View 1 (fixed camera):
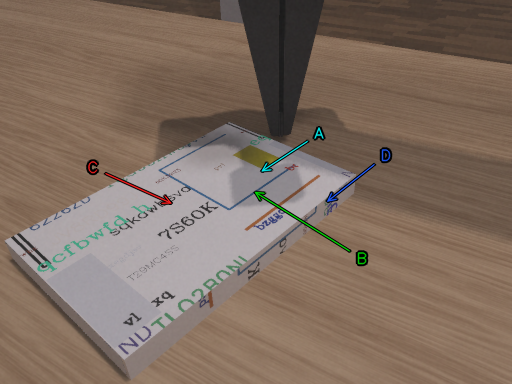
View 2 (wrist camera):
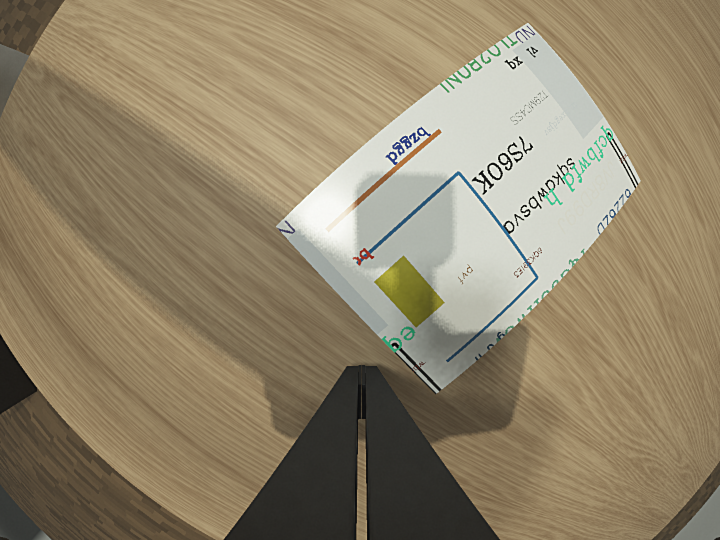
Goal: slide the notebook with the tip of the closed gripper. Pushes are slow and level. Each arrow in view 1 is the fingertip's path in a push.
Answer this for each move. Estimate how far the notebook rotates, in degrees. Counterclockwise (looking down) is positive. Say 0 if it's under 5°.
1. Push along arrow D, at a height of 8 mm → -11
